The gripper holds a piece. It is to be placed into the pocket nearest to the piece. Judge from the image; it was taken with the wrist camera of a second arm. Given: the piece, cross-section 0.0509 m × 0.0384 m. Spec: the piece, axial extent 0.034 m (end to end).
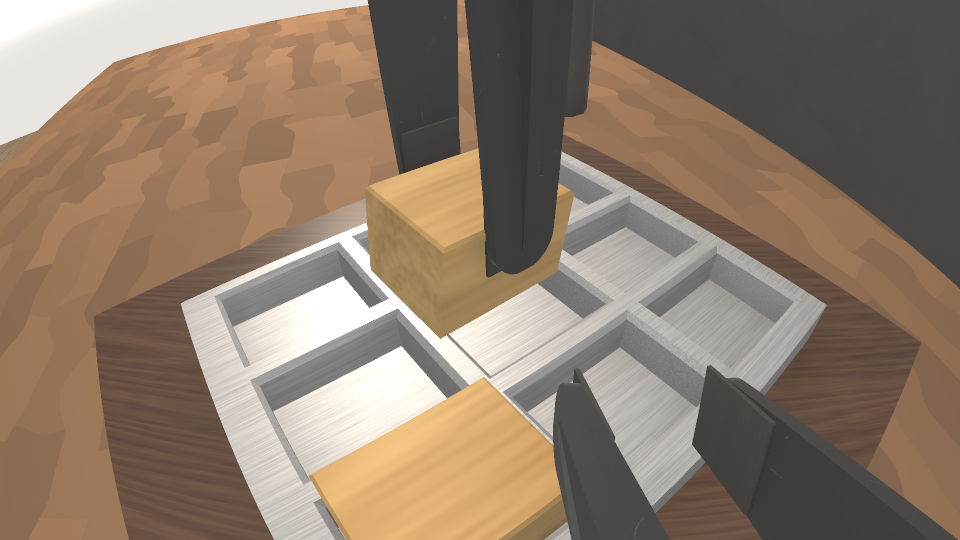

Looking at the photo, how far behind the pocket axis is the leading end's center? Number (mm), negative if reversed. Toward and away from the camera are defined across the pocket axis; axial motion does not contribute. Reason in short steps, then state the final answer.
Leading end at (464, 272), pocket at (514, 301)
Gap along the axis ≈ 10.6 mm
Pushed straight in, it lands at (465, 296)
Its miss has a component of 4.9 px away from the viewer
Scale that way ≈ 1.93 px/mm
Offset = 4.9 / 1.93 = 2.5 mm
Answer: 2.5
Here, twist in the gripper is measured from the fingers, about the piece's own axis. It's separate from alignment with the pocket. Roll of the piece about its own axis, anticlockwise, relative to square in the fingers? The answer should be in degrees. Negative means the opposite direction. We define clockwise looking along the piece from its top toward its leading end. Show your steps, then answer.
Across its leading end, its midline runs from (405, 302) to (516, 246)
Square in the fingers, that would run from (402, 299) to (519, 249)
So it's rolled about 4° anticlockwise
Answer: 4
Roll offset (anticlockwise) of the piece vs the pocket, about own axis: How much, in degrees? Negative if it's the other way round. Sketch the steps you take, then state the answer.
Across its leading end, its midline runs from (405, 302) to (516, 246)
Matched to the pocket, that would run from (402, 299) to (519, 249)
So it's rolled about 4° anticlockwise
Answer: 4
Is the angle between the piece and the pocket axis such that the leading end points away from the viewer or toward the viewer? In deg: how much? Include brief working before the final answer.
Leading end at (464, 272)
30 mm back along its center line: (470, 197)
If it were straight, that would be at (462, 196)
The difference has a component of 1.0 px toward the viewer
At about 1.71 px/mm, that's 1.0 / 1.71 = 0.6 mm
Its top leans asin(0.6 / 30) = 1° that way, so its leading end points away from the viewer
Answer: 1° away
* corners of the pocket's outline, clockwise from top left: (420, 301), (532, 246), (606, 299), (490, 371)
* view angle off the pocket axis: 47°
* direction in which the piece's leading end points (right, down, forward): [-0.08, 0.76, 0.65]
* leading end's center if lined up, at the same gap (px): (515, 277)
